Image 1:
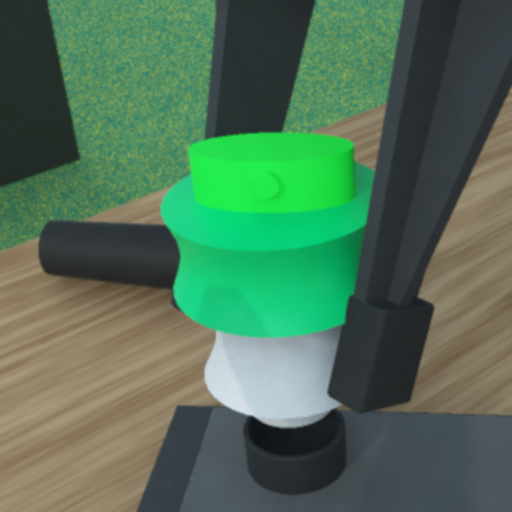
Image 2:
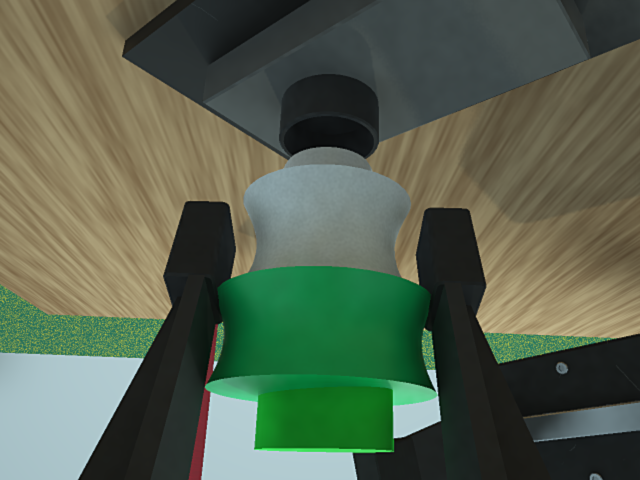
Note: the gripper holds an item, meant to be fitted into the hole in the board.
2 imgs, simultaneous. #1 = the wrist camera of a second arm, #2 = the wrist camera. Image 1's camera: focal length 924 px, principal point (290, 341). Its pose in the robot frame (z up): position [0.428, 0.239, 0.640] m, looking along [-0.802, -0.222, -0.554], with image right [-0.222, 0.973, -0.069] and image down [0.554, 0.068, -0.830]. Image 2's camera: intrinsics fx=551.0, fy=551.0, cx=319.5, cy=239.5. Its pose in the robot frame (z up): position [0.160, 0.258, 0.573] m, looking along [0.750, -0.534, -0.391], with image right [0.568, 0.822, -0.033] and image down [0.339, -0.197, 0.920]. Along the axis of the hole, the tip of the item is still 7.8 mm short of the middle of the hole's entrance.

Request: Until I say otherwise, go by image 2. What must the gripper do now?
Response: It's lined up and straight, so slide it straight in.
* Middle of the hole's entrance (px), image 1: (293, 425)
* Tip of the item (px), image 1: (291, 400)
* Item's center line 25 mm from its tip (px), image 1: (284, 312)
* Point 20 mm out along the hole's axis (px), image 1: (288, 358)
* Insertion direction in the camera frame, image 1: [0.07, 0.83, 0.55]
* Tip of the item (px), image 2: (328, 170)
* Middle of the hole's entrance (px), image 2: (328, 143)
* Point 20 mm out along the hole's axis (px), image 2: (326, 214)
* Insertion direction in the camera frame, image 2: [0.03, -0.92, 0.39]
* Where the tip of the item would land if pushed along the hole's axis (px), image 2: (328, 143)
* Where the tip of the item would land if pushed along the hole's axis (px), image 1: (293, 425)
